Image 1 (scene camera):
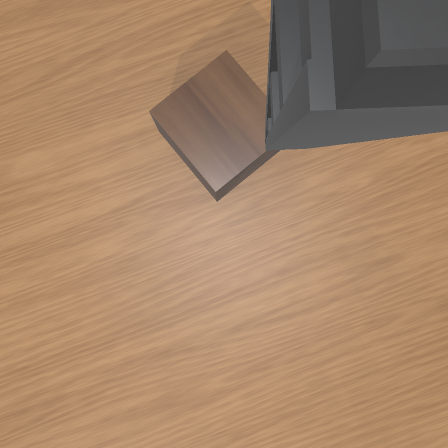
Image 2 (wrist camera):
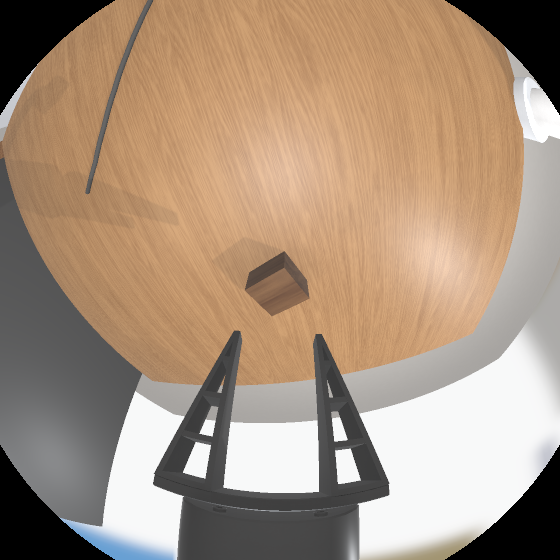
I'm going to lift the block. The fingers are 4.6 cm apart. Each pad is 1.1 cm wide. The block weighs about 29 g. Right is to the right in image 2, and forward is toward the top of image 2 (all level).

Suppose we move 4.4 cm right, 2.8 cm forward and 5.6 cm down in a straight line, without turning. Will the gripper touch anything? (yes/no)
no
